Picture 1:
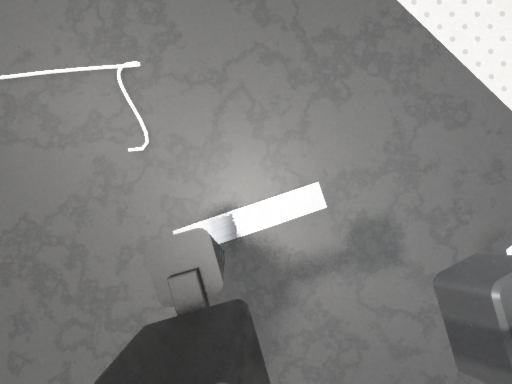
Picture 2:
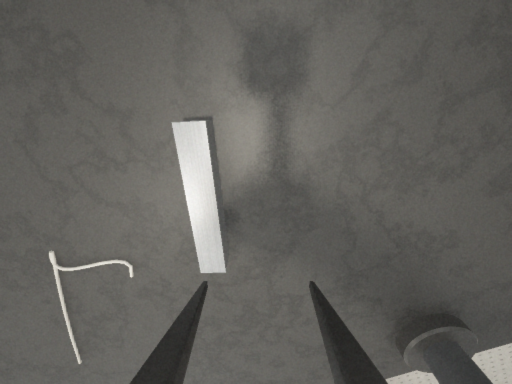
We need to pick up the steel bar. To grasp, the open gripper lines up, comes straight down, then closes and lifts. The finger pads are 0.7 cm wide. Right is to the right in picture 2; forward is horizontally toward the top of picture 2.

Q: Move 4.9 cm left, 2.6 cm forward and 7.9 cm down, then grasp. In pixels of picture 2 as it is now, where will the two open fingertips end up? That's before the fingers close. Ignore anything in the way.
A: [173, 198] and [241, 198]

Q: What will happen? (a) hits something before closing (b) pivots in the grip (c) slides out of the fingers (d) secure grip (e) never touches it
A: d
